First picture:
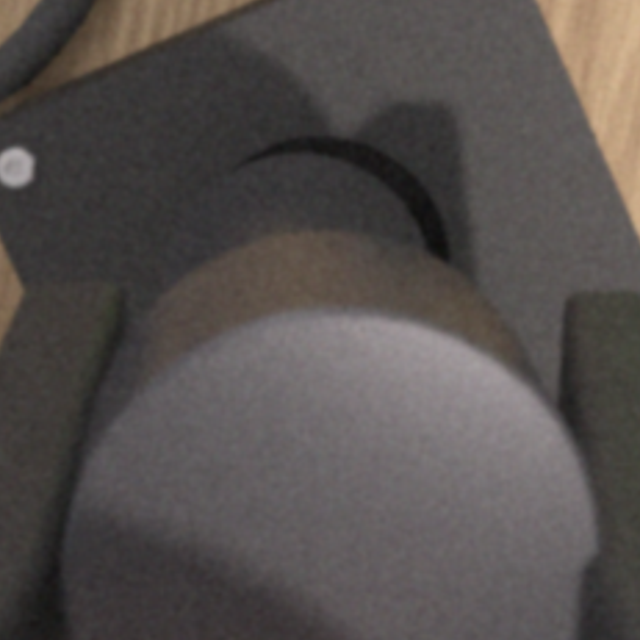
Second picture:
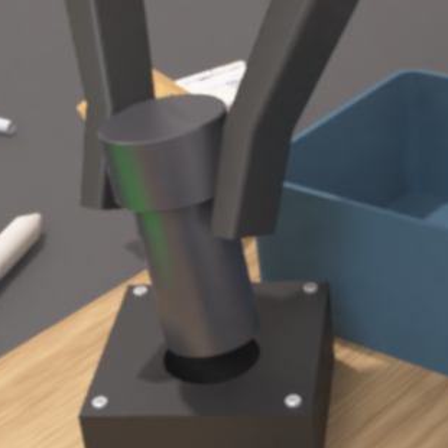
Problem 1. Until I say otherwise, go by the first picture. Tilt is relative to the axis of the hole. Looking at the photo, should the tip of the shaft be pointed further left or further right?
It should be pointed further right.
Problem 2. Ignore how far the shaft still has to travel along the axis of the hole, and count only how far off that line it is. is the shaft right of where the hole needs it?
no
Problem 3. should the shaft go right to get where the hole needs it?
yes
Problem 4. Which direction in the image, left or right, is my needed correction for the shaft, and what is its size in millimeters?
Right, 1.8 mm
